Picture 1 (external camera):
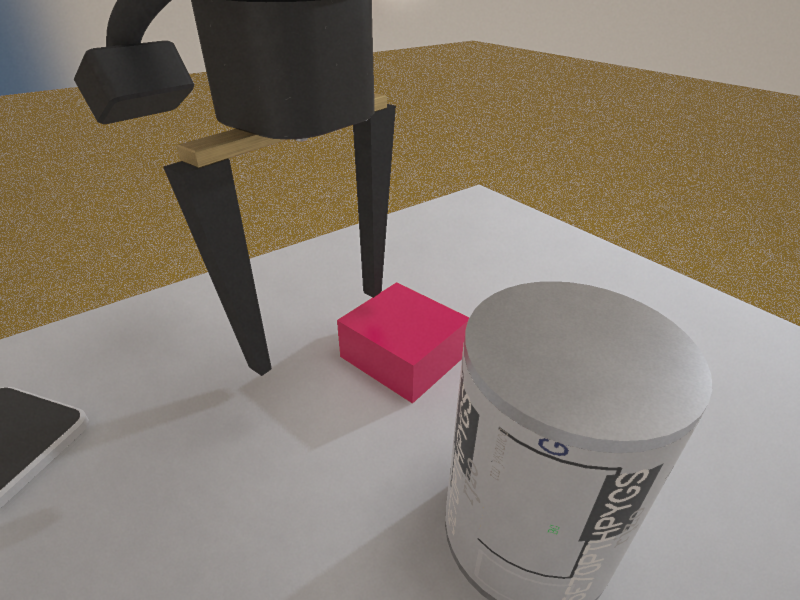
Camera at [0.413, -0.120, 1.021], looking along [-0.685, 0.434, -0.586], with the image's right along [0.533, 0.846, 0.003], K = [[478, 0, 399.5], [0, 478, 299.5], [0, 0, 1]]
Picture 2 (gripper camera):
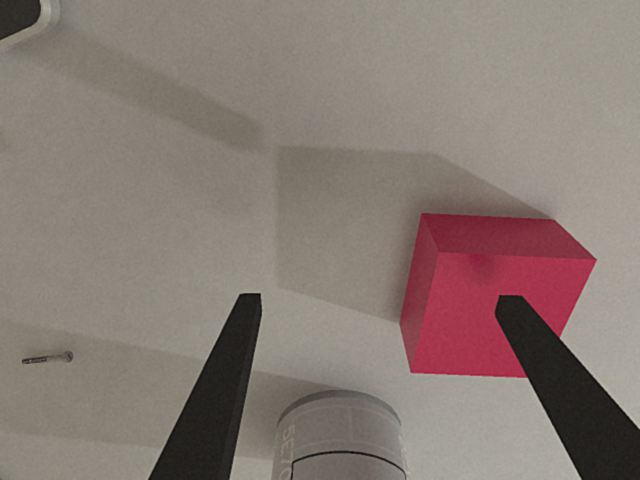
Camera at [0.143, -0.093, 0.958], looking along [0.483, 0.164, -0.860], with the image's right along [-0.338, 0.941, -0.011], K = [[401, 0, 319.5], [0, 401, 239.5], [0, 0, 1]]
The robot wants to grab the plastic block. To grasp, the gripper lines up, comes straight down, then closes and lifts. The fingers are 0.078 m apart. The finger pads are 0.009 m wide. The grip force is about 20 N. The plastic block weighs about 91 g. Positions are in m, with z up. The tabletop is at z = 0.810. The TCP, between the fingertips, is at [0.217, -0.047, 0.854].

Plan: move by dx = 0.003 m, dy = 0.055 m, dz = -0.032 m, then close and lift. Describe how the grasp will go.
It's held firmly, and lifts cleanly.
